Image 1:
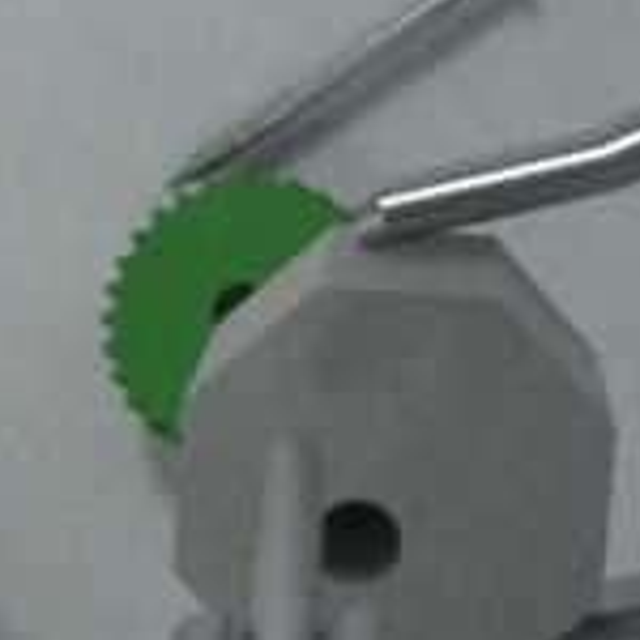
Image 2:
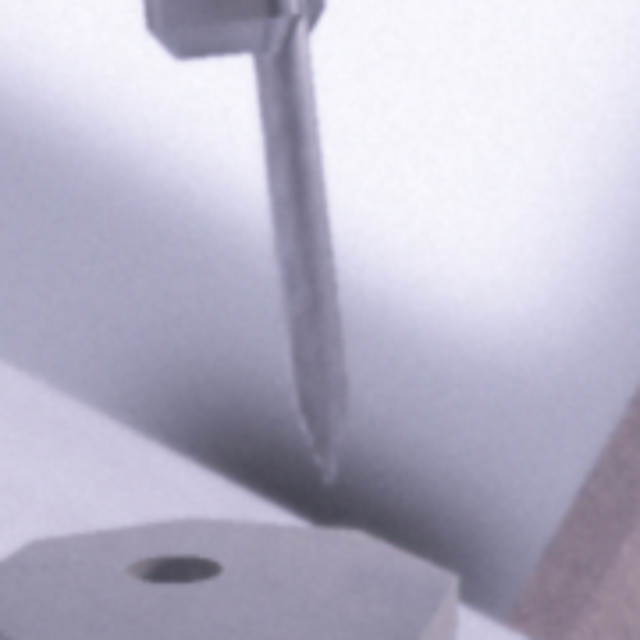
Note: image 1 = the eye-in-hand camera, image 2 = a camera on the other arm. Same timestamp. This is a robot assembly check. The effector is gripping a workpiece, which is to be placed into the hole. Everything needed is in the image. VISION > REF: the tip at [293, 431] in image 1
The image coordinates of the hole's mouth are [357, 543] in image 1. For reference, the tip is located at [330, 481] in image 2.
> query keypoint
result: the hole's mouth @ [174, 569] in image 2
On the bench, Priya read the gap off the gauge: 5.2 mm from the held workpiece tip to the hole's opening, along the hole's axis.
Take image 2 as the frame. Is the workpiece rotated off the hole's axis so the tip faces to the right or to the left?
right
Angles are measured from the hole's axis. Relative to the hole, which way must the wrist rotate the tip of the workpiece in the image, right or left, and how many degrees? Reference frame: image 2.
Left, 6.7 degrees
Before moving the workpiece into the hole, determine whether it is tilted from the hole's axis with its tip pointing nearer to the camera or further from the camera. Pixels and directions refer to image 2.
further
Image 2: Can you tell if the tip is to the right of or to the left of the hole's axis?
right
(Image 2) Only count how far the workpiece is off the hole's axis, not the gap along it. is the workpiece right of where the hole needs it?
yes
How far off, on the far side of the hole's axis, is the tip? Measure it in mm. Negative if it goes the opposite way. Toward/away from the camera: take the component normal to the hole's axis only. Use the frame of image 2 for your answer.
+2
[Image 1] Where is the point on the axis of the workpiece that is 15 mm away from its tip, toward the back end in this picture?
[289, 532]
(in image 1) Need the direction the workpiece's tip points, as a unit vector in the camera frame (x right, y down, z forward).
[-0.05, -0.25, 0.97]
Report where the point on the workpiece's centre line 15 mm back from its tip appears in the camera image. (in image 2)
[303, 248]
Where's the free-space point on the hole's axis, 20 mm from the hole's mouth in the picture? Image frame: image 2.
[172, 251]
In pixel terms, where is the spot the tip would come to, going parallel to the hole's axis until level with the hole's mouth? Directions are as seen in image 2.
[329, 561]
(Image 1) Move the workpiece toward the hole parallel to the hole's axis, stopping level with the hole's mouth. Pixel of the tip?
[299, 409]
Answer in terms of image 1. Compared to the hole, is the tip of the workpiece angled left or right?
Left.
